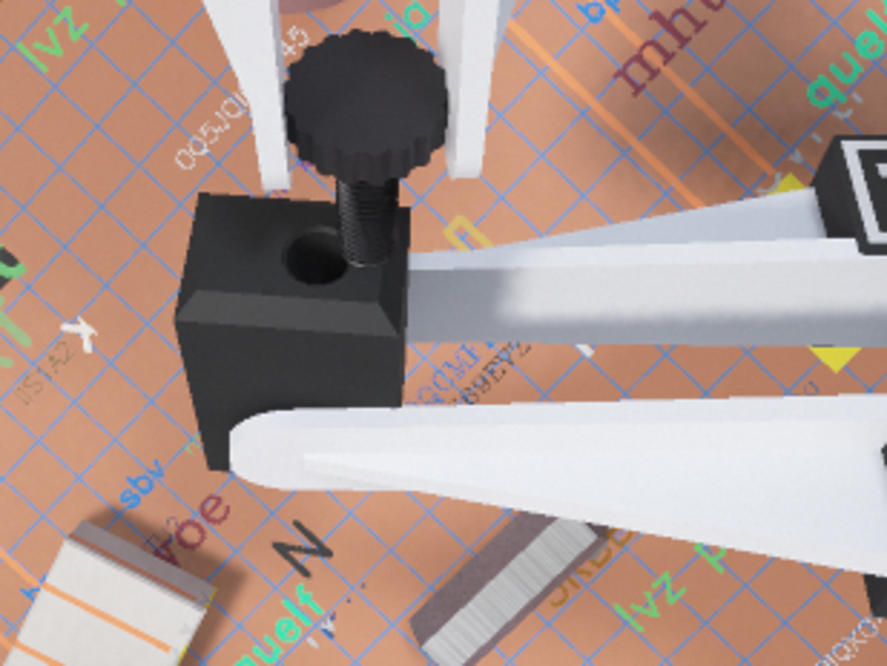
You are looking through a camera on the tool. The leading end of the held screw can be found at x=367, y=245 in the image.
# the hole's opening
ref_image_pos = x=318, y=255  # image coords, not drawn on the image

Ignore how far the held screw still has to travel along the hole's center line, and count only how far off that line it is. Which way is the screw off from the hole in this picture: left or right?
right
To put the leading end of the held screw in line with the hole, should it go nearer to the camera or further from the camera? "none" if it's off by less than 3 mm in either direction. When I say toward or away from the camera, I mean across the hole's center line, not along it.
none
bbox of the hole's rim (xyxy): [285, 229, 350, 282]
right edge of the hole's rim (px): x=350, y=254
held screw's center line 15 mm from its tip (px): x=366, y=149
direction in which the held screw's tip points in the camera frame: [-0.02, 0.56, 0.83]
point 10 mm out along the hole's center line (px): x=314, y=193
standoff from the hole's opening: 0.2 mm
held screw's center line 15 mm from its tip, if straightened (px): x=366, y=149
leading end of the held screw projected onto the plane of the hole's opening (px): x=367, y=246
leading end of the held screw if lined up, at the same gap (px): x=318, y=254
